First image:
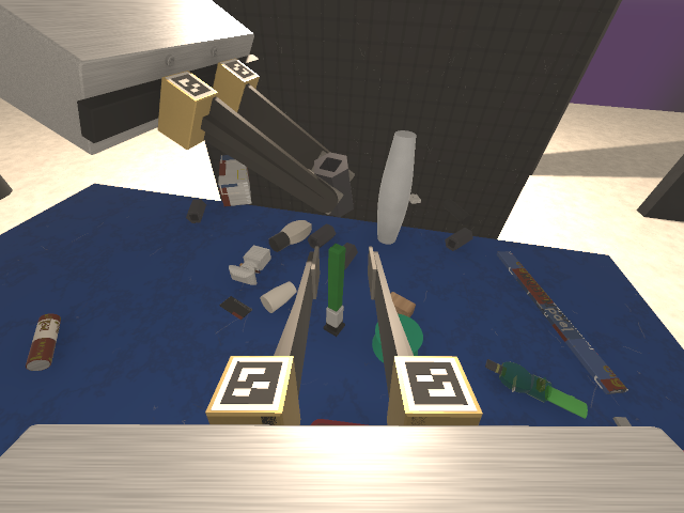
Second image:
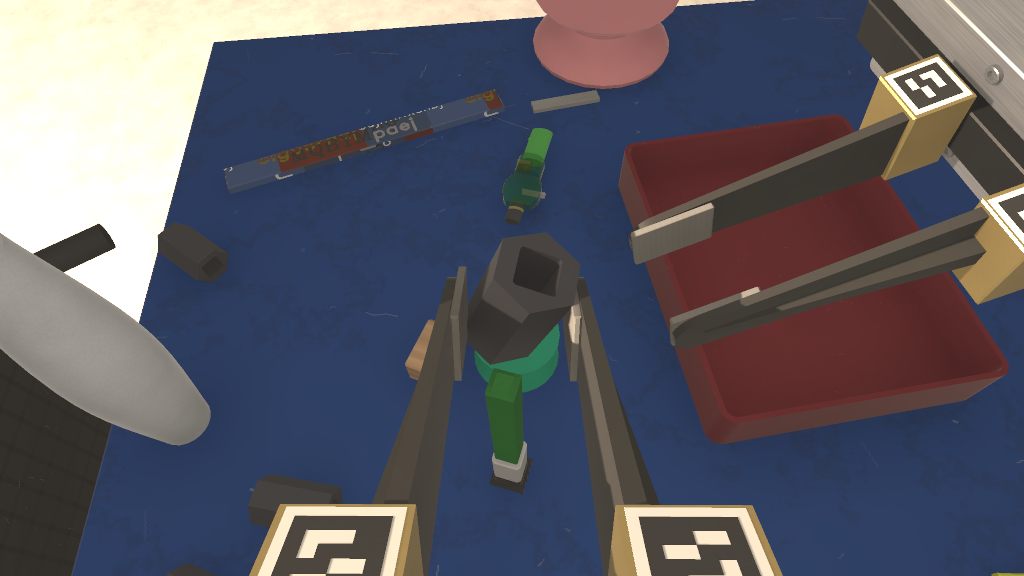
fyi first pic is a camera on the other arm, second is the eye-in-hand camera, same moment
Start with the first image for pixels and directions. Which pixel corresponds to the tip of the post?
(337, 246)
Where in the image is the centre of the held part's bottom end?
(338, 205)
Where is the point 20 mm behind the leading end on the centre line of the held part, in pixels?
(334, 181)
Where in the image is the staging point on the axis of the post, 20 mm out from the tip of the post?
(338, 223)
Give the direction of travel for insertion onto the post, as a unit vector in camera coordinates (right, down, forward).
[-0.04, 0.75, 0.66]
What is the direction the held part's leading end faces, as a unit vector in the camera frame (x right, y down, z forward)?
[0.13, 0.54, 0.84]
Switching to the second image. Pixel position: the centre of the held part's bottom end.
(498, 328)
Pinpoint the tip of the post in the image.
(503, 382)
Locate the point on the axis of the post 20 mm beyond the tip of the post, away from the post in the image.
(500, 353)
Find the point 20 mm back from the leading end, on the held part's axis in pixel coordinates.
(521, 295)
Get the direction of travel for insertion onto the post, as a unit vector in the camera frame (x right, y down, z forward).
[0.02, 0.53, 0.85]
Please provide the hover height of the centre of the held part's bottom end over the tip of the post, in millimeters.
35
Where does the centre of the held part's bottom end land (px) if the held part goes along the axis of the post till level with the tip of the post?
(503, 382)
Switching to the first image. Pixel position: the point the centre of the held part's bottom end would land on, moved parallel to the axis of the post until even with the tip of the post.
(337, 246)
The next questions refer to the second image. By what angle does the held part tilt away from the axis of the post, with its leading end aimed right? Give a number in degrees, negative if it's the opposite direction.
-17
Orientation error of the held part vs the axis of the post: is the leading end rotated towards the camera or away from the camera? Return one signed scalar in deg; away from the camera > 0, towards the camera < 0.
7
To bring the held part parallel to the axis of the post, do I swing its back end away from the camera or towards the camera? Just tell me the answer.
Away
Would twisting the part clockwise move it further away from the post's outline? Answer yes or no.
No
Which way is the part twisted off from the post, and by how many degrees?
Counterclockwise, 6°
